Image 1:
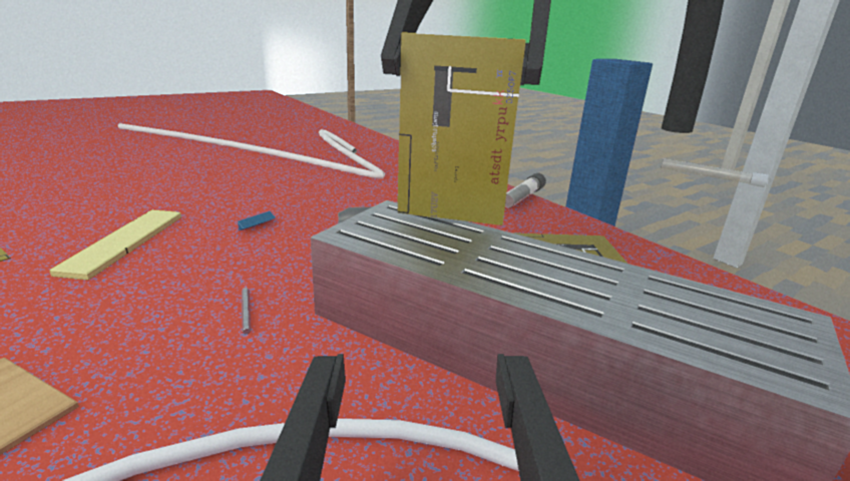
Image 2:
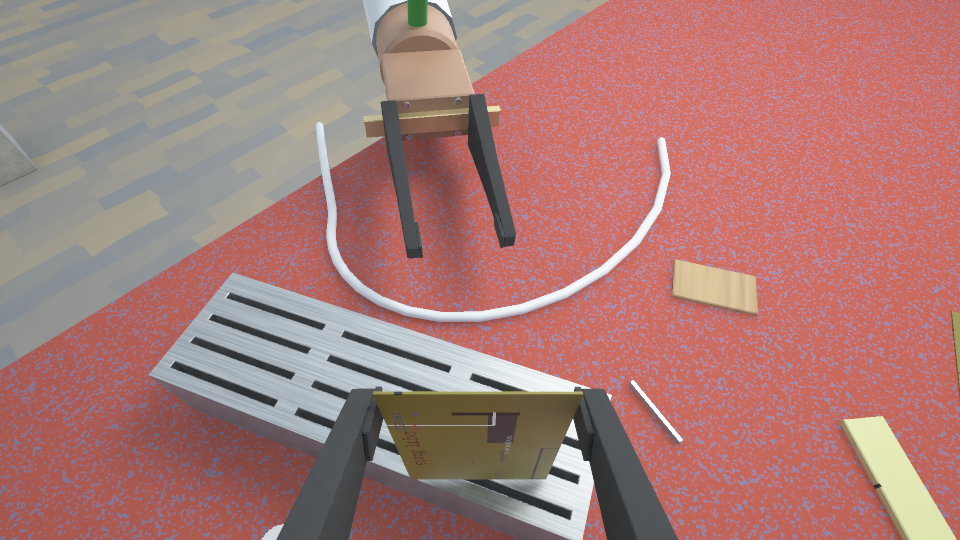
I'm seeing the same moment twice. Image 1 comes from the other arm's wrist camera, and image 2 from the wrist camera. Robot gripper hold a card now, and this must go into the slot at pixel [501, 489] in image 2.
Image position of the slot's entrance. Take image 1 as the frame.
(432, 218)
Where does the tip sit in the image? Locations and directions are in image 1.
(449, 219)
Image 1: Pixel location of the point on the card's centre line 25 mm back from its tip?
(452, 171)
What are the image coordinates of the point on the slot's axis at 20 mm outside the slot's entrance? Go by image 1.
(434, 182)
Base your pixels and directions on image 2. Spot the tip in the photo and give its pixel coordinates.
(478, 478)
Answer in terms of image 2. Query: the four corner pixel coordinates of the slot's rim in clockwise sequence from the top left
(438, 460), (571, 510), (569, 519), (434, 468)
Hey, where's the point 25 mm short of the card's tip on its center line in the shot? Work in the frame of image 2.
(478, 460)
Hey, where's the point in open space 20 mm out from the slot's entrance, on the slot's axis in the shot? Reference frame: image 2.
(503, 476)
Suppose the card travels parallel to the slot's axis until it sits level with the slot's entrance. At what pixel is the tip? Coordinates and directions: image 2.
(478, 479)
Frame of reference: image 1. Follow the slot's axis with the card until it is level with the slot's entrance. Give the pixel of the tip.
(448, 223)
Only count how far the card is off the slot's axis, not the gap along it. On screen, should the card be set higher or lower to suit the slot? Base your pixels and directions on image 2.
lower
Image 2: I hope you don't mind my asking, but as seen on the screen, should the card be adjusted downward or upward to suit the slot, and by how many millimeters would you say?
Downward, 3.5 mm
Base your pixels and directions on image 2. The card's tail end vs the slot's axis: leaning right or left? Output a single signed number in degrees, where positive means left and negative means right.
0
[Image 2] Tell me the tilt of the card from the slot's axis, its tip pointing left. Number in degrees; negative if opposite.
0
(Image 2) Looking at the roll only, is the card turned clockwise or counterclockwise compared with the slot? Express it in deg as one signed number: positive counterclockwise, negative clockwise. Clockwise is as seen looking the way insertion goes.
20
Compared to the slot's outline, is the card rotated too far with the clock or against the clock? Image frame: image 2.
against
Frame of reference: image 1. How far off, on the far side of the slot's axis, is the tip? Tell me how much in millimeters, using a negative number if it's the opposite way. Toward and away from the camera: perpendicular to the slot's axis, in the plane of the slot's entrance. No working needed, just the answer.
-4.7
